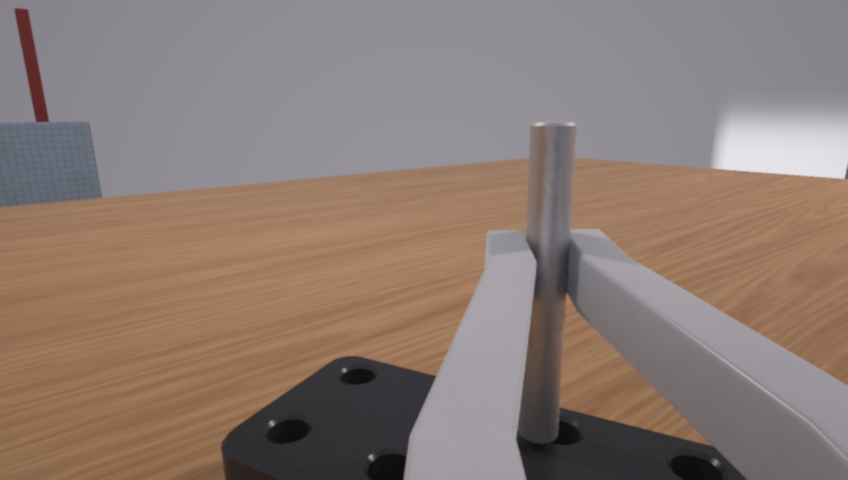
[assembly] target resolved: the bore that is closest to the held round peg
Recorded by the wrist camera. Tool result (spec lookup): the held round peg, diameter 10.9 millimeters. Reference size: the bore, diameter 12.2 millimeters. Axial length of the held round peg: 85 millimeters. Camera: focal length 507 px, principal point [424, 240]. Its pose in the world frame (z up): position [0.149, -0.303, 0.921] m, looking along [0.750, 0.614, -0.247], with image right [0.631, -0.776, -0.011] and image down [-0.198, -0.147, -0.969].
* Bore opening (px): [558, 429]
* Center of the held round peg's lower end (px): [537, 433]
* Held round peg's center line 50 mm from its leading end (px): [546, 262]
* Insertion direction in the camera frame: [0.01, 0.97, 0.25]
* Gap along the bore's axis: 1.9 mm
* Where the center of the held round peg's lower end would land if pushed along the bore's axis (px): [537, 439]
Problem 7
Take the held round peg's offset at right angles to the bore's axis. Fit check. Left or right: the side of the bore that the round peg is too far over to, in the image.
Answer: Left
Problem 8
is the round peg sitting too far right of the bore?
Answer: no
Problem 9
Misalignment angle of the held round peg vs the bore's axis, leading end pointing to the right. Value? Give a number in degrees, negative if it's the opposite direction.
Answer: 0
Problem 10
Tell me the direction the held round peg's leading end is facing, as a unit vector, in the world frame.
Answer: [0.00, 0.00, -1.00]
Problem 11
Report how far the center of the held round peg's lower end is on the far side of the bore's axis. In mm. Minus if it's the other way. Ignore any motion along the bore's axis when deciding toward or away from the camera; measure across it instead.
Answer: -6.2
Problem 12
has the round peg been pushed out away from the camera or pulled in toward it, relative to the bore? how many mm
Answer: pulled in toward the camera, 6.2 mm
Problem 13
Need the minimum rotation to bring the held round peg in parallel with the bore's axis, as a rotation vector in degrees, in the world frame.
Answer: [0, 0, 0]
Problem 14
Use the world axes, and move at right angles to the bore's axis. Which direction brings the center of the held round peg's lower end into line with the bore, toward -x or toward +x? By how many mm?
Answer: +x, 8.0 mm
